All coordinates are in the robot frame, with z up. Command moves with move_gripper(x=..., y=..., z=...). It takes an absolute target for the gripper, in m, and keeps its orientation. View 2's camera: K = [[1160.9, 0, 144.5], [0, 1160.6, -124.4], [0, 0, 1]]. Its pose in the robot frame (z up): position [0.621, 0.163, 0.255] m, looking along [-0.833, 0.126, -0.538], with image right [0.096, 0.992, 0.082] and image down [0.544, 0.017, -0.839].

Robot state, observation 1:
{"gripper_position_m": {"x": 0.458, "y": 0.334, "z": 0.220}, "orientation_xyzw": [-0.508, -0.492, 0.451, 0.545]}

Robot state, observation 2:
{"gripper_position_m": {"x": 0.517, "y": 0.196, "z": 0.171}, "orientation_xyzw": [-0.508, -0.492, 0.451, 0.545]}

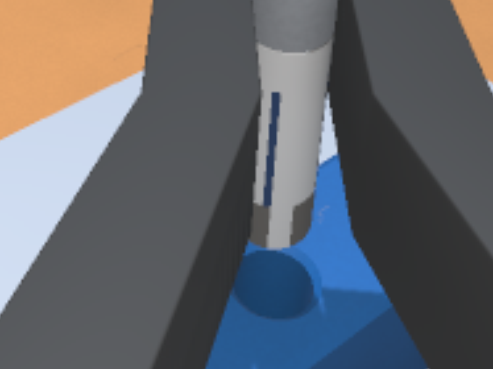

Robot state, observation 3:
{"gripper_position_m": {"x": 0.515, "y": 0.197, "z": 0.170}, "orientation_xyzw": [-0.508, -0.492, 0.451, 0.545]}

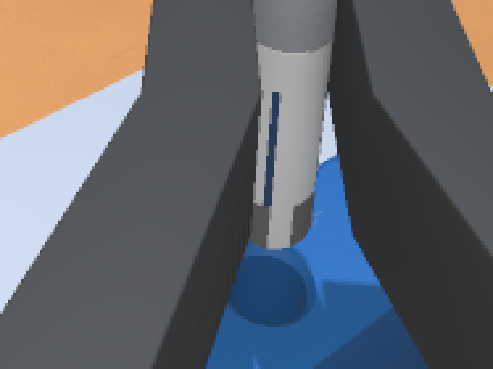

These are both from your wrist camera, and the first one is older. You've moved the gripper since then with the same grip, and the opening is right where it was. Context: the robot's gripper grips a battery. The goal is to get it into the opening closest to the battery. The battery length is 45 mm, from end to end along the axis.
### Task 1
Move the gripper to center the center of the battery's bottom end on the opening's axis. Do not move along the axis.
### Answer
move_gripper(x=0.519, y=0.197, z=0.170)

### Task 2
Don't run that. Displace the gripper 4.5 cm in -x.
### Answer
move_gripper(x=0.470, y=0.197, z=0.170)

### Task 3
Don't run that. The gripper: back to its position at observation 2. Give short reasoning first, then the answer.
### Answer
Now at {"x": 0.515, "y": 0.197, "z": 0.170}
Move by {"x": 0.002, "y": -0.001, "z": 0.001}
x: 0.515 + 0.002 = 0.517
y: 0.197 - 0.001 = 0.196
z: 0.170 + 0.001 = 0.171
=> move_gripper(x=0.517, y=0.196, z=0.171)
